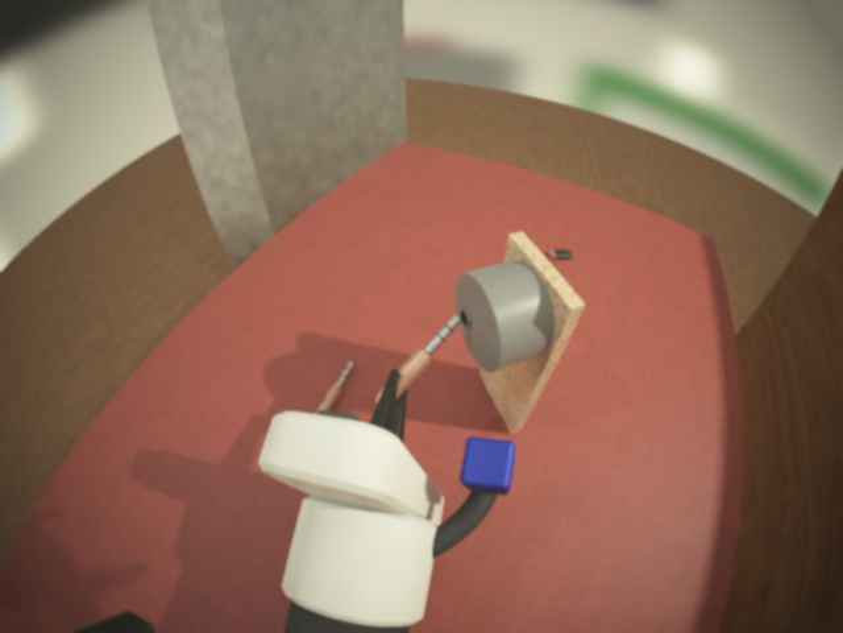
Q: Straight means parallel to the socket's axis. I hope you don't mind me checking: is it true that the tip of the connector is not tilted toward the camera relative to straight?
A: No
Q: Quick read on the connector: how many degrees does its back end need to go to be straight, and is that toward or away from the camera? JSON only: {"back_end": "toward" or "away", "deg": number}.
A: {"back_end": "toward", "deg": 6}
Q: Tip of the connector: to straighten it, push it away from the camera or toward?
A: Away
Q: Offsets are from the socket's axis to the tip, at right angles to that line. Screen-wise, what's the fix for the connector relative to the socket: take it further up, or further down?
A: Take it further down on the screen.
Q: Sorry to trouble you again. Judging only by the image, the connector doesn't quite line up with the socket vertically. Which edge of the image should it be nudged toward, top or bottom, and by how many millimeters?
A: Bottom, 1.3 mm
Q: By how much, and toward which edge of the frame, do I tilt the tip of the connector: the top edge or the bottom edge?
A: 31° toward the bottom edge
